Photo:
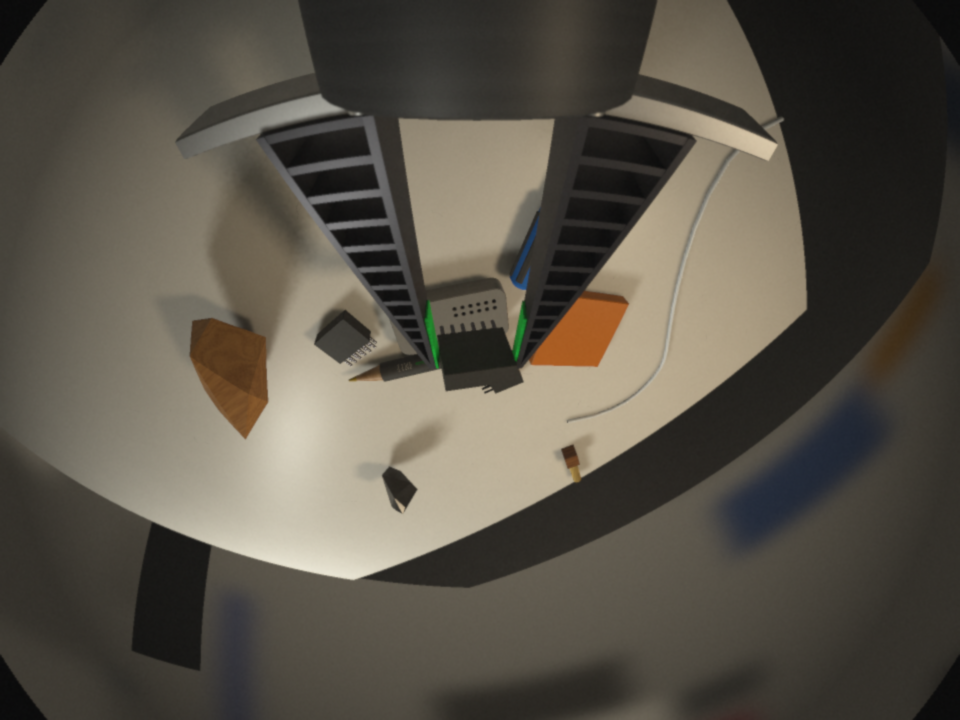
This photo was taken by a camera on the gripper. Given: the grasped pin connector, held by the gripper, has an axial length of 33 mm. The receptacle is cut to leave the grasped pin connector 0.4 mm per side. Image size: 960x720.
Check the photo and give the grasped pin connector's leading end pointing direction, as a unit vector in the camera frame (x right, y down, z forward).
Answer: [-0.21, -0.72, 0.66]
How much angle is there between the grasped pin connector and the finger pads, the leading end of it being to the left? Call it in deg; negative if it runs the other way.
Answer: 11
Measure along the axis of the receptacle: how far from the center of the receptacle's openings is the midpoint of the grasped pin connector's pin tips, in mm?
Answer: 45.2 mm
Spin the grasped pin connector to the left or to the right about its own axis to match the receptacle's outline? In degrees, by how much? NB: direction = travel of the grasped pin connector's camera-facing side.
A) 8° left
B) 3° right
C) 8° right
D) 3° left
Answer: A
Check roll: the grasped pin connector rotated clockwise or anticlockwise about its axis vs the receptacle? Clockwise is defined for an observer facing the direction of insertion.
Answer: Clockwise
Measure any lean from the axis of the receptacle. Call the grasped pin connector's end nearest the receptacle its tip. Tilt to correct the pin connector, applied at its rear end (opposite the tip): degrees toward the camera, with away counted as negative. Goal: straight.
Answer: 5°
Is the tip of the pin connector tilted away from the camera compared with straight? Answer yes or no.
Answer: no
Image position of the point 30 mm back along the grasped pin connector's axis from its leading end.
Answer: [479, 372]
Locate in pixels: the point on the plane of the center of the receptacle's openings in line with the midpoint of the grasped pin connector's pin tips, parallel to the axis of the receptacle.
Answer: [457, 282]
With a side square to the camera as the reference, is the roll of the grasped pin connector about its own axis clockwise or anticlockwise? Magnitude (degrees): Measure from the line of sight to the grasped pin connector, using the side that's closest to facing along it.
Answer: Clockwise, 12°
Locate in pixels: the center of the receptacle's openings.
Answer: [474, 308]
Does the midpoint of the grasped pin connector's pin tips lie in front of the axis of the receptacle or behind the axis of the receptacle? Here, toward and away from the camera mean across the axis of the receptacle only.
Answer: In front
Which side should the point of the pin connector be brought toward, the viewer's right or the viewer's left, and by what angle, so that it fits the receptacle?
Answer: The viewer's right, 2°
